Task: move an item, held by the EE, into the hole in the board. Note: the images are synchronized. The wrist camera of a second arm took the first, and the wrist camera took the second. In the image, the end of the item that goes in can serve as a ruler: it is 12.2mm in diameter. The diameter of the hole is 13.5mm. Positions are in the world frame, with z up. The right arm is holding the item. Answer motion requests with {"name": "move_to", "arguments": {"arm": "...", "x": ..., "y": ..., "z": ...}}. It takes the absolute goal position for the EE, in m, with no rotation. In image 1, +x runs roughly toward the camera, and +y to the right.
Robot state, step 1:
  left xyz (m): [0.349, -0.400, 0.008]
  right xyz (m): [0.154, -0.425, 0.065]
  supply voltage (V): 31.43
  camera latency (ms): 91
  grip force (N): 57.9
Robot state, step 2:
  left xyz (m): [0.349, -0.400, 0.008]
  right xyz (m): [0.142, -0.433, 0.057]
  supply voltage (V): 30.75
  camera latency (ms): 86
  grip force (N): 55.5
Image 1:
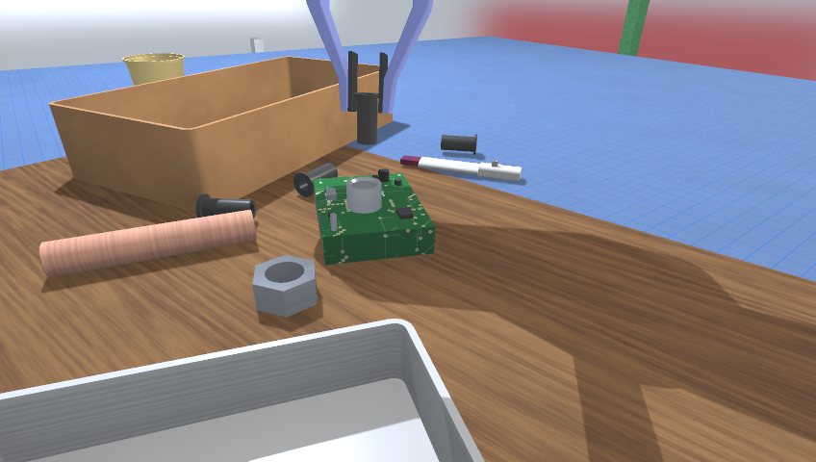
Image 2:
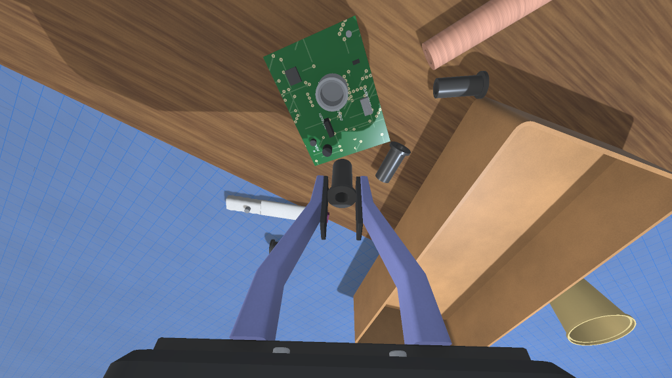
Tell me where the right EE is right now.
[0.142, -0.433, 0.057]

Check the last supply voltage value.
30.75 V
